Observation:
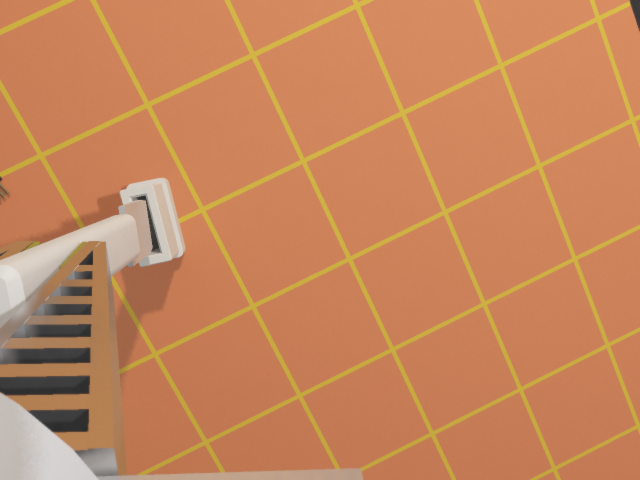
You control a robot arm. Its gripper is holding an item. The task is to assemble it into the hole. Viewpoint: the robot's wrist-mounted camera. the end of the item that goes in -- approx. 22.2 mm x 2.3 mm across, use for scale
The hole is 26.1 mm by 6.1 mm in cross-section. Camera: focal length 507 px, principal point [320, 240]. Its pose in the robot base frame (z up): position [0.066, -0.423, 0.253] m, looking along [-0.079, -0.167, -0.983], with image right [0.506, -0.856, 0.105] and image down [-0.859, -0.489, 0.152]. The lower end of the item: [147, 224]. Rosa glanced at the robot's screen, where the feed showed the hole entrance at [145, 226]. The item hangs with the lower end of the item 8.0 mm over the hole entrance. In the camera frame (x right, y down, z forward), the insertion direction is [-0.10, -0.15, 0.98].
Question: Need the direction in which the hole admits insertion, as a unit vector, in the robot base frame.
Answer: [0.00, 0.00, -1.00]

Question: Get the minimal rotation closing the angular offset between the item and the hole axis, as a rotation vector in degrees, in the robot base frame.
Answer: [1, 2, 0]

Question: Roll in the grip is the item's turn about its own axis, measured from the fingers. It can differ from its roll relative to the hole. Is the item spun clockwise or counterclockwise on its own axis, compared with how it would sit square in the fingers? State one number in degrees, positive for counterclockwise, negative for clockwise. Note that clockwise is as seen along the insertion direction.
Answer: 6

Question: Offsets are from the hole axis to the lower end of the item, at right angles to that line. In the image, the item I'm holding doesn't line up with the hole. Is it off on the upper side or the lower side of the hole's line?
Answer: upper

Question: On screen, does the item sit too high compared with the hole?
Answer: Yes

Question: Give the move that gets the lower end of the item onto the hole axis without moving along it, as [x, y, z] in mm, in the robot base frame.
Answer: [-2.8, 1.5, 0.0]

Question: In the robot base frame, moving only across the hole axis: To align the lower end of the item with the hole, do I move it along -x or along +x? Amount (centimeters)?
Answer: 0.28 cm -x

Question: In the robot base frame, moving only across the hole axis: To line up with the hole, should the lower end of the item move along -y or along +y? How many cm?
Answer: 0.15 cm +y

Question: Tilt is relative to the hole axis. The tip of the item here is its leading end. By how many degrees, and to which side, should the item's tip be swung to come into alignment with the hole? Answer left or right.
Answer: 2 degrees, left

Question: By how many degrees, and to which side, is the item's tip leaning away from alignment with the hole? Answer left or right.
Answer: 2 degrees, right

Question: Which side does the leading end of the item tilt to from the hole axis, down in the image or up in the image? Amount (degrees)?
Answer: 1° up

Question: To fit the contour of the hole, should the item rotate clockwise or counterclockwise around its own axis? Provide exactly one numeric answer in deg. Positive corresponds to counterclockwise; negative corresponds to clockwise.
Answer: 7

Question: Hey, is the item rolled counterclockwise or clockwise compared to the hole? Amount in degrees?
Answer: 7° clockwise
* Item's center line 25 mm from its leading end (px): [130, 234]
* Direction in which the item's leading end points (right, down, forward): [-0.07, -0.17, 0.98]
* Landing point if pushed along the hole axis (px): [152, 222]
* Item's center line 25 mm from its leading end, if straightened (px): [132, 232]
